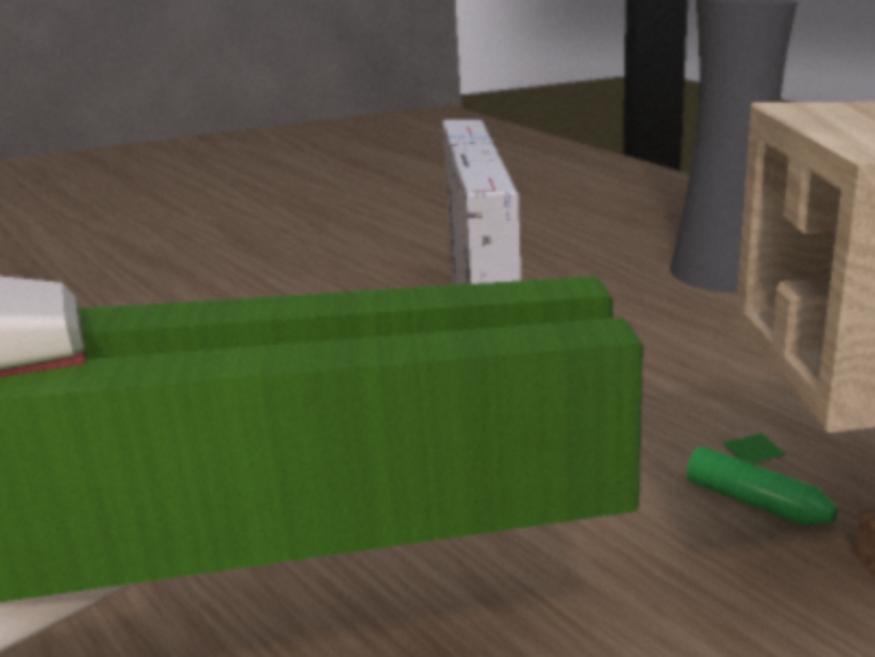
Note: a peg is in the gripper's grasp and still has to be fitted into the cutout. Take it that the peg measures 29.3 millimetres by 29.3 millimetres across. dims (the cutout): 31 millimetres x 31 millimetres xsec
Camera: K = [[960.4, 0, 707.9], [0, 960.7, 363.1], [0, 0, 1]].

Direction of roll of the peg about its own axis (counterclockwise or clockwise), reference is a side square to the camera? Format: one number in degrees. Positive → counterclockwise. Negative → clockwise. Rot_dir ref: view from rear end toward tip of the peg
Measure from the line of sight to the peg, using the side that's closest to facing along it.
-27

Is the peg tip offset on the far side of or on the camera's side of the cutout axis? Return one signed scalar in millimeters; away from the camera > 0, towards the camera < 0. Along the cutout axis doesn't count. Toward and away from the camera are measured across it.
+9.2

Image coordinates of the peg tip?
(619,388)

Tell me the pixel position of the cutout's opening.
(786,258)

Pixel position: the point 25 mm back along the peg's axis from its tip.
(465,404)

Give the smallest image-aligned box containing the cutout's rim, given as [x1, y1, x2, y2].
[746, 147, 837, 374]

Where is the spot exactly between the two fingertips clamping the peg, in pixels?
(107,436)

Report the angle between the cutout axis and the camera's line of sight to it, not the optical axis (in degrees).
67

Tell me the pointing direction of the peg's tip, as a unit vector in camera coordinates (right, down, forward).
[0.95, -0.09, 0.31]

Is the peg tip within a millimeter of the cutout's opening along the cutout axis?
No

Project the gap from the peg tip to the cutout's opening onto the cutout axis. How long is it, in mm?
27.8 mm

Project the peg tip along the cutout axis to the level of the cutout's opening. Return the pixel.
(774,372)
